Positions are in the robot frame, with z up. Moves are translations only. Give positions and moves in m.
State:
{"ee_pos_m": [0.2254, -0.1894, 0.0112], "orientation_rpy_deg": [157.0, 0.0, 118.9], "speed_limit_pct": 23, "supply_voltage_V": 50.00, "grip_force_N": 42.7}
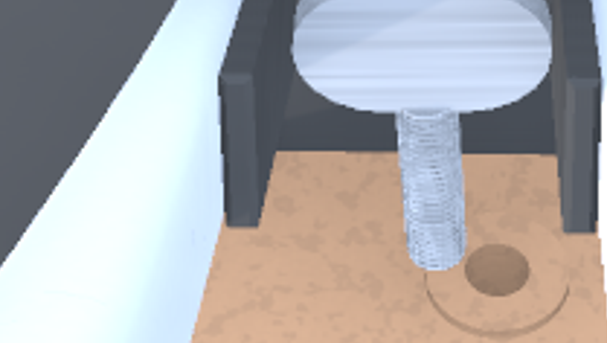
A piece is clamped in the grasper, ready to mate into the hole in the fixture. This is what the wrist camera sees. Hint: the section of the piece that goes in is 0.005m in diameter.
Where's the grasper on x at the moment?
0.2254
